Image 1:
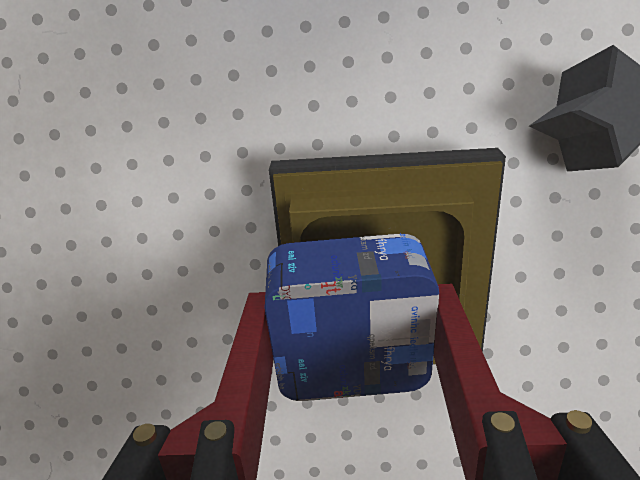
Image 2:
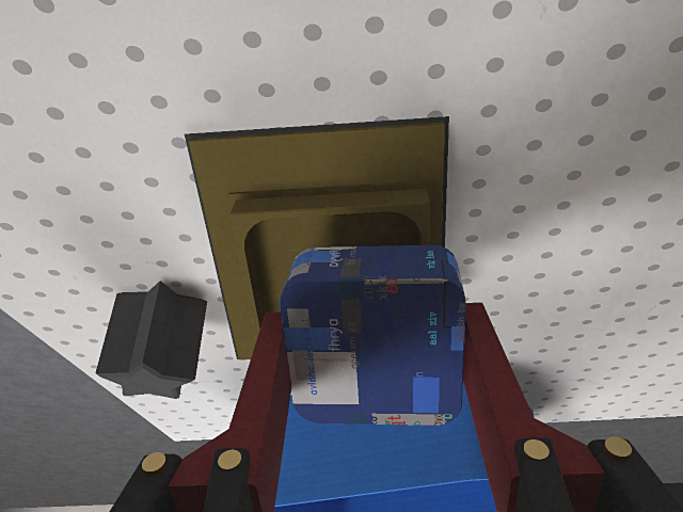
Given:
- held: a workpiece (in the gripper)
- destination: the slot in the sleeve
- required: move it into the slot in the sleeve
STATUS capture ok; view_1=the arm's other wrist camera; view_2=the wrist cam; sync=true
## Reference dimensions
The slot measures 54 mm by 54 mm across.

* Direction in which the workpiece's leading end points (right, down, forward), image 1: [-0.05, -0.56, 0.82]
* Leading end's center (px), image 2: [376, 317]
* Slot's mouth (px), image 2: [336, 290]
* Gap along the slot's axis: 11.3 mm

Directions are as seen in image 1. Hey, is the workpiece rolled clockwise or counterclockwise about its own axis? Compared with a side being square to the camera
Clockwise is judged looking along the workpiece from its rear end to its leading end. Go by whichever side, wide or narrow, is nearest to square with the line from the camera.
Clockwise
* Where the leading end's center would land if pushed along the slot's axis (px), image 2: [374, 295]
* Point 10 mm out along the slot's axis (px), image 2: [335, 309]

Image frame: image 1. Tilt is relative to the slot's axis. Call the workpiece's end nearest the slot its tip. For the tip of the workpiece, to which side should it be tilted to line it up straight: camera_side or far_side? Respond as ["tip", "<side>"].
["tip", "far_side"]

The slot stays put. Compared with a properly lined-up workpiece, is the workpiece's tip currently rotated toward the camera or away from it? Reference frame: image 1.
The tip is rotated 5.7° toward the camera.
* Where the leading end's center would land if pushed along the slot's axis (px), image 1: [346, 279]

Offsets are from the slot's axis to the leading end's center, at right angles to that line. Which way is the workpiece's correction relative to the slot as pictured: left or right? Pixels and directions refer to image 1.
Right

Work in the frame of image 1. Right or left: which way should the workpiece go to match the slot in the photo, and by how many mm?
Right, 11.9 mm

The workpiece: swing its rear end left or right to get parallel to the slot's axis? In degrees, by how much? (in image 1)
3.6° left

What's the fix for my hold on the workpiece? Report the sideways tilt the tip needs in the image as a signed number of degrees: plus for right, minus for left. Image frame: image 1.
3.6°
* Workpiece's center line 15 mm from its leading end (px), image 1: [351, 331]
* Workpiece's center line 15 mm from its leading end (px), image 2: [374, 346]
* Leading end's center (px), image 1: [347, 298]

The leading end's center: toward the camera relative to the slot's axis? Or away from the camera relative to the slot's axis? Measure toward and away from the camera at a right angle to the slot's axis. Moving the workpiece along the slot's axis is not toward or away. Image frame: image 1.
Toward

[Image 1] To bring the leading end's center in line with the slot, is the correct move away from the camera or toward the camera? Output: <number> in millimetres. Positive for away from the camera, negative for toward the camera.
3.4
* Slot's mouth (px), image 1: [381, 283]
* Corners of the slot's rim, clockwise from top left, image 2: [238, 220], [422, 209], [421, 350], [265, 357]

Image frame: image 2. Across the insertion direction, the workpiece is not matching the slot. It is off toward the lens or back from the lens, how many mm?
Back from the lens, 2.0 mm.

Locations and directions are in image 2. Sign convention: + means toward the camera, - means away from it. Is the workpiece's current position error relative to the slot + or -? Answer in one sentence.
The error is -.

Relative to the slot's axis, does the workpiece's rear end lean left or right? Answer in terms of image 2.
Left

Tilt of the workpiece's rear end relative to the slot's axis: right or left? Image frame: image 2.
Left
